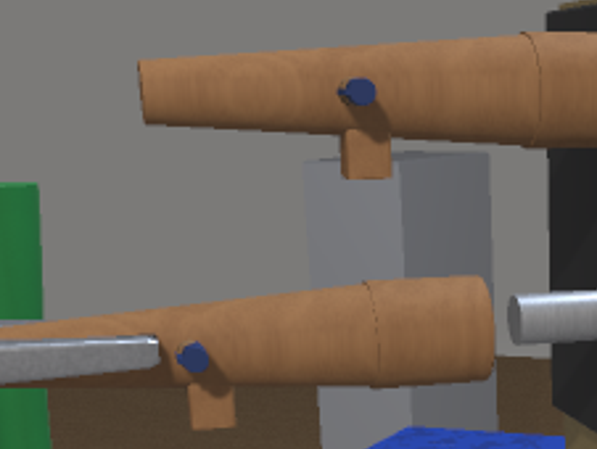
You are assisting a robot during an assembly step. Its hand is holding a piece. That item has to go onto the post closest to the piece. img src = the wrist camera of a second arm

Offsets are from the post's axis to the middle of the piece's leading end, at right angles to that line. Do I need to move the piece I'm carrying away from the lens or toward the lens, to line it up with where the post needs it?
I need to move it toward the lens.
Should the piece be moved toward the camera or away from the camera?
toward the camera
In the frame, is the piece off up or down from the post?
down
